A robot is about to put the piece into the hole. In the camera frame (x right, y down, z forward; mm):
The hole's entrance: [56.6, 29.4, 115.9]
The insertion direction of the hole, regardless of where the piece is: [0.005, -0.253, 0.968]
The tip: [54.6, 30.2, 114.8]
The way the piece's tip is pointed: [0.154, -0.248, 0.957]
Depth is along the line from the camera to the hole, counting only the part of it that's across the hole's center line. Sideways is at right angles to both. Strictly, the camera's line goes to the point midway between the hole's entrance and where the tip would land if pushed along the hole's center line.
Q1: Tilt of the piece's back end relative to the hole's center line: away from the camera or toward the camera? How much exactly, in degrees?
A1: Toward, 6°
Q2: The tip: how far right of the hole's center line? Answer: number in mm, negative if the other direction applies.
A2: -1.8
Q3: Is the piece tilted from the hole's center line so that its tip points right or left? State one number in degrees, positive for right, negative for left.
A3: 6
